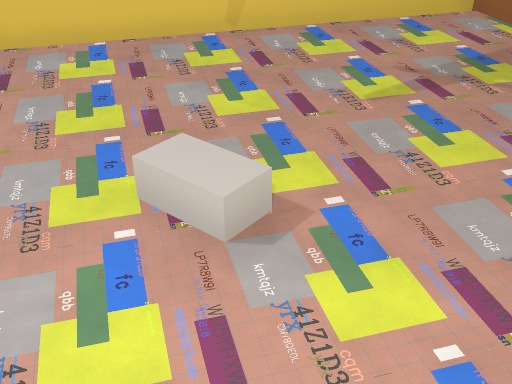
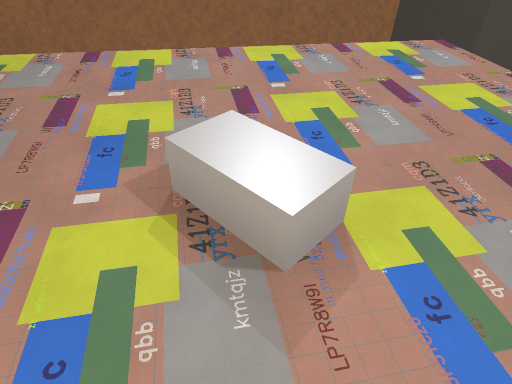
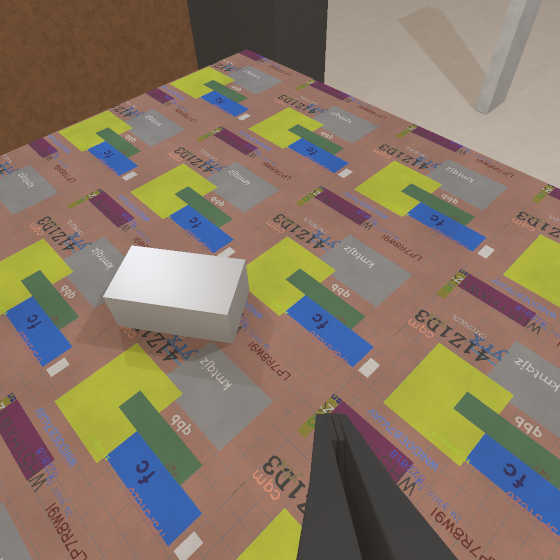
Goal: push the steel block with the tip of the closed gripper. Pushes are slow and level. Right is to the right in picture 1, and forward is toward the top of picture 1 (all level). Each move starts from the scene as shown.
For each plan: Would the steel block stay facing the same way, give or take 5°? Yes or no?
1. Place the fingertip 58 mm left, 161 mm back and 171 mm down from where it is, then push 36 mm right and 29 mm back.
Yes
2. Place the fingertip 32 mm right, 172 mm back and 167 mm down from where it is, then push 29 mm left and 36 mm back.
Yes
